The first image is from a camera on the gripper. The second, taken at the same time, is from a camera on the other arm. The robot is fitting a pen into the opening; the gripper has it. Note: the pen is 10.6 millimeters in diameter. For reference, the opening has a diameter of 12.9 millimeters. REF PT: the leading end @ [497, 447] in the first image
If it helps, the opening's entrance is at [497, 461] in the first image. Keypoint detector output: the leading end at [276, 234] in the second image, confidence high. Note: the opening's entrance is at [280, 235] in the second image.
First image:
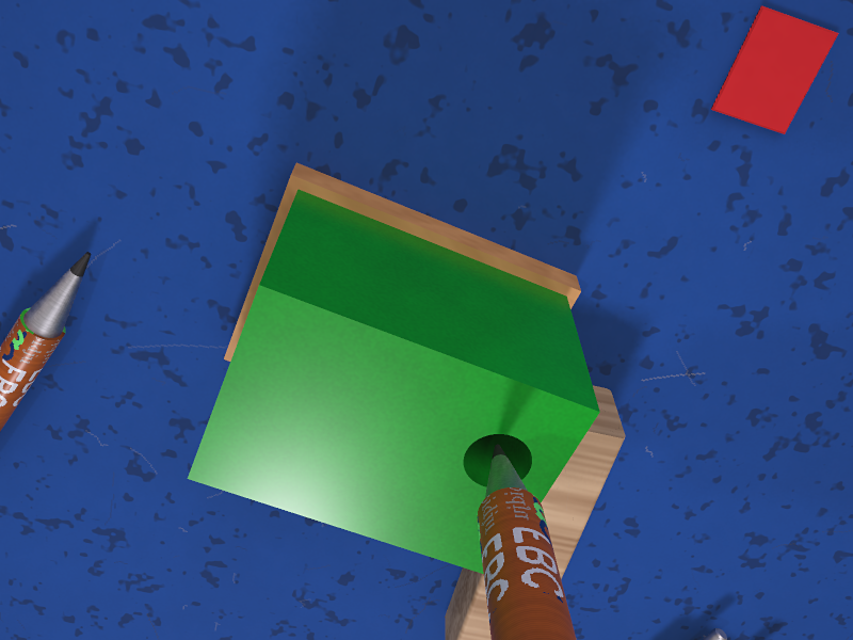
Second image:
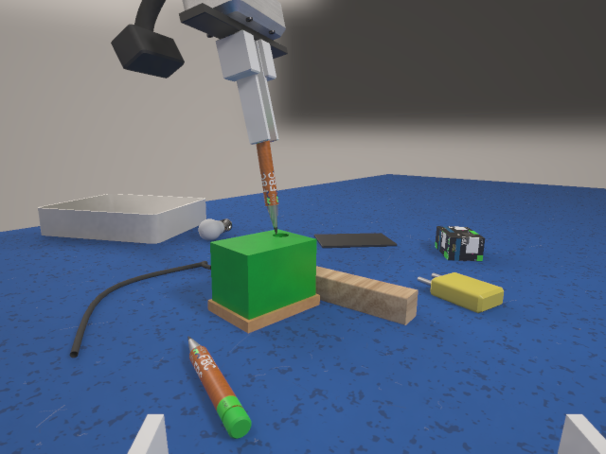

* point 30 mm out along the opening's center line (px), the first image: [509, 583]
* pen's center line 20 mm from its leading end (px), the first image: [508, 505]
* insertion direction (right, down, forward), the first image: [0.01, -0.49, 0.87]
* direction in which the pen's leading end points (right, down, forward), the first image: [-0.01, -0.34, 0.94]
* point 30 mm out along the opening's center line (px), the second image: [280, 197]
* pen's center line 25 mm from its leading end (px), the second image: [271, 202]
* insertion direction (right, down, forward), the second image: [-0.01, 0.98, 0.22]
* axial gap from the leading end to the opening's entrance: 0.2 mm
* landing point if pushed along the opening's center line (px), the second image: [276, 234]
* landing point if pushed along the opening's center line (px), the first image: [497, 446]
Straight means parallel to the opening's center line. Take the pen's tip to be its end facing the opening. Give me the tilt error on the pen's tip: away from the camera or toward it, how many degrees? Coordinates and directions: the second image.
Toward the camera, 5.4°
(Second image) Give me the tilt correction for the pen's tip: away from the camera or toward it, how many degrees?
Away from the camera, 5.4°
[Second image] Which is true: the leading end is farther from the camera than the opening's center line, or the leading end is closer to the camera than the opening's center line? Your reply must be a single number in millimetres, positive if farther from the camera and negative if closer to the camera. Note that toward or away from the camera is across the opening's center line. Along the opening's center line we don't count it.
1.4
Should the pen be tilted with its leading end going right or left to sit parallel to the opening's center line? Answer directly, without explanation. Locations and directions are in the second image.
left
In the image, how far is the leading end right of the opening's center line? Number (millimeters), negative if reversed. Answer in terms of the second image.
-3.4
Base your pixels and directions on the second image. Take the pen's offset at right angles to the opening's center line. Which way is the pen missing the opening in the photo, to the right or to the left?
It's missing it to the left.
